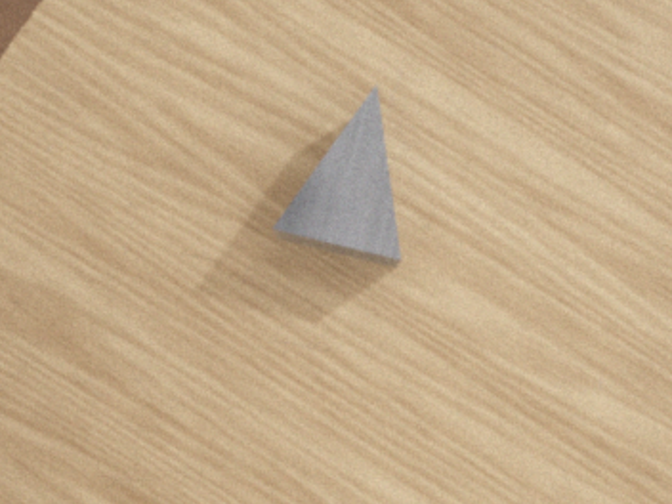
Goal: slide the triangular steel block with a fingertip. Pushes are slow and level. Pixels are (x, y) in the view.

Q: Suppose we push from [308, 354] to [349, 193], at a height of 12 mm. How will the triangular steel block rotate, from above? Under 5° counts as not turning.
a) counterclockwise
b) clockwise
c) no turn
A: c

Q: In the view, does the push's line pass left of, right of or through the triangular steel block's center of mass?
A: Through it

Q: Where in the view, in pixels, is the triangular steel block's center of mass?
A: [349, 196]

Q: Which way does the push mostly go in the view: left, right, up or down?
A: up
